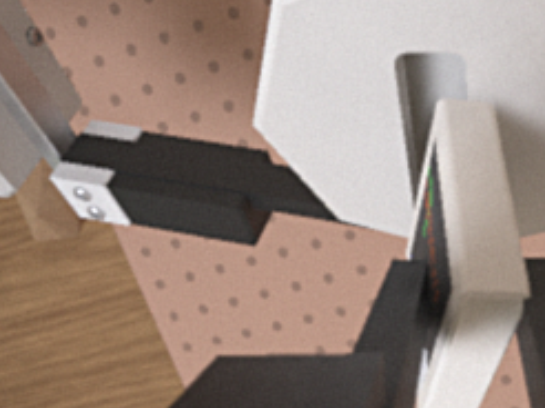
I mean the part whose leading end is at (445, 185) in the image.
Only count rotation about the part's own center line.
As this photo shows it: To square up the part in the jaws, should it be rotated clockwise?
no

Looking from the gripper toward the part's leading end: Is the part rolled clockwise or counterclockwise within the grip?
clockwise
